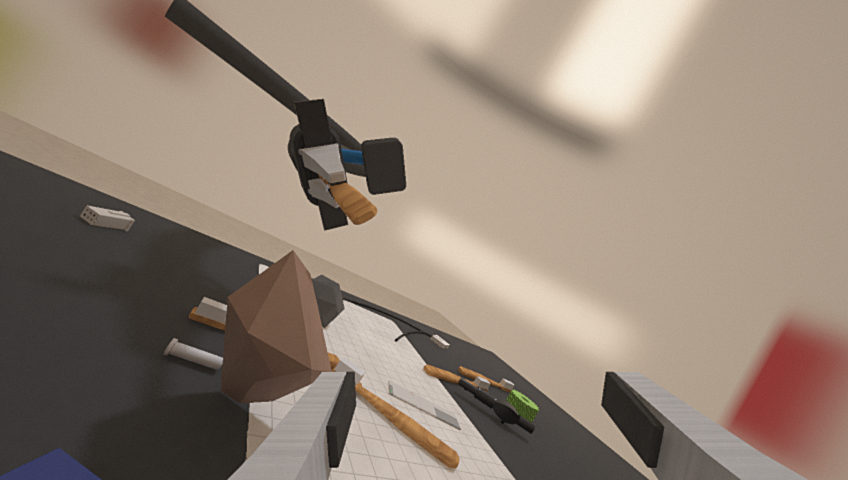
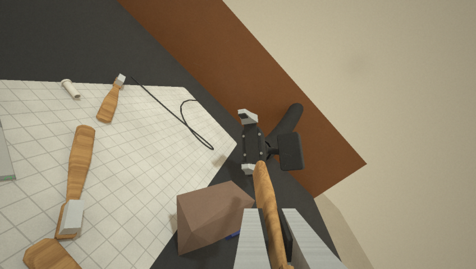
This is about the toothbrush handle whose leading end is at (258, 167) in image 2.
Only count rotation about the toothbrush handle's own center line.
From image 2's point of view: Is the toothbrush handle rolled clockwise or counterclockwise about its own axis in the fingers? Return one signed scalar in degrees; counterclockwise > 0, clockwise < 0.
-17
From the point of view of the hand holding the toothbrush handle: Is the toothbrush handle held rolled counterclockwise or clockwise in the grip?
Clockwise
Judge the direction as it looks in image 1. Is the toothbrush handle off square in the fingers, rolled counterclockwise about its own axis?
Yes
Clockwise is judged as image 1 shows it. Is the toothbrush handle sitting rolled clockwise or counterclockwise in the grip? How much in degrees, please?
Counterclockwise, 17°
